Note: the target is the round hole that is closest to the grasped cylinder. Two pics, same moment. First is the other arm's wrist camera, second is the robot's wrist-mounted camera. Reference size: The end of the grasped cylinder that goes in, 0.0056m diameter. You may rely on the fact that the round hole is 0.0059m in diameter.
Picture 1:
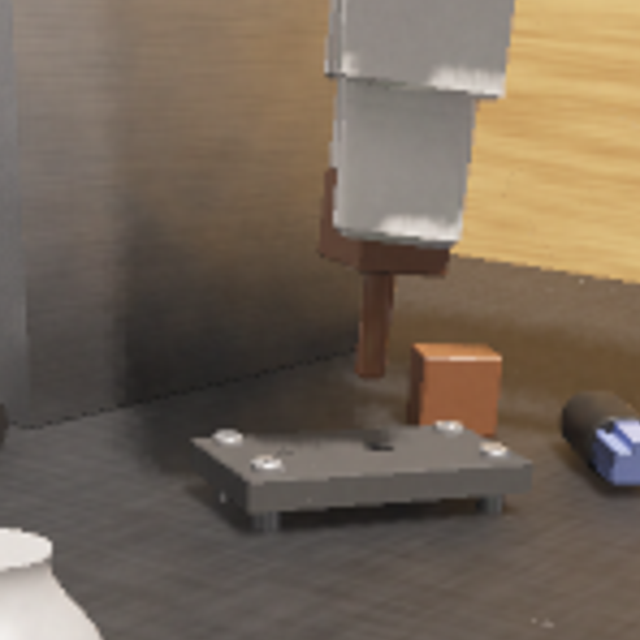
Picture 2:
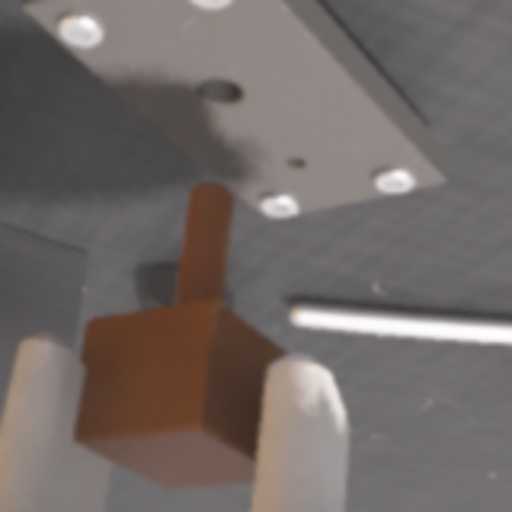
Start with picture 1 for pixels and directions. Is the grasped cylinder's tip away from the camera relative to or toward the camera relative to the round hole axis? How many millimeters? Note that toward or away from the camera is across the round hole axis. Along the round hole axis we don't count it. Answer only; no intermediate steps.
Toward, 0.2 mm

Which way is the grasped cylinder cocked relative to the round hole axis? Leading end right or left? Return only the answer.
Left

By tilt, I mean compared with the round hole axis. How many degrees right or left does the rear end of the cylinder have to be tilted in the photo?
3° left.

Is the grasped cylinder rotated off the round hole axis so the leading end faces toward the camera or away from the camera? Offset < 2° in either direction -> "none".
none

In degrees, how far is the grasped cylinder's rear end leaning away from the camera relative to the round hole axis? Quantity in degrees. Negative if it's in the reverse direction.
0
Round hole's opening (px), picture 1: (378, 446)
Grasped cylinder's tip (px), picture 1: (369, 378)
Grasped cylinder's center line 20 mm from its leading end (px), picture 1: (381, 265)
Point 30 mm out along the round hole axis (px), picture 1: (387, 281)
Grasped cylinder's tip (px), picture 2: (213, 189)
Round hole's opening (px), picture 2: (220, 93)
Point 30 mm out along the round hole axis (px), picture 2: (194, 314)
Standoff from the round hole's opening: 12.6 mm
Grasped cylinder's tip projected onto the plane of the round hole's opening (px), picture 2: (223, 103)
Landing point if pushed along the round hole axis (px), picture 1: (365, 445)

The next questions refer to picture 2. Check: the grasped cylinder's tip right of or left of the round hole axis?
Right

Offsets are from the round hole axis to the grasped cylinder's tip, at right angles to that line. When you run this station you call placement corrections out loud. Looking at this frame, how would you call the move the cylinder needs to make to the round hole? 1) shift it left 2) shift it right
1
